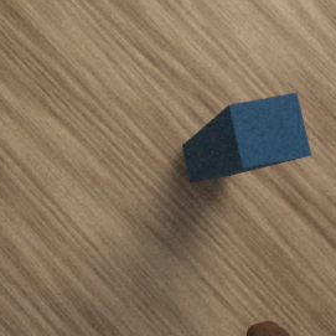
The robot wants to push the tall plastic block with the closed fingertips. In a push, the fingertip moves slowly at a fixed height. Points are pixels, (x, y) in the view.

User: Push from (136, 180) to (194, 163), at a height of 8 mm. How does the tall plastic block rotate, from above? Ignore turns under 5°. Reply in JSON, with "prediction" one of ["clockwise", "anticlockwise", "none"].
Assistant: {"prediction": "none"}
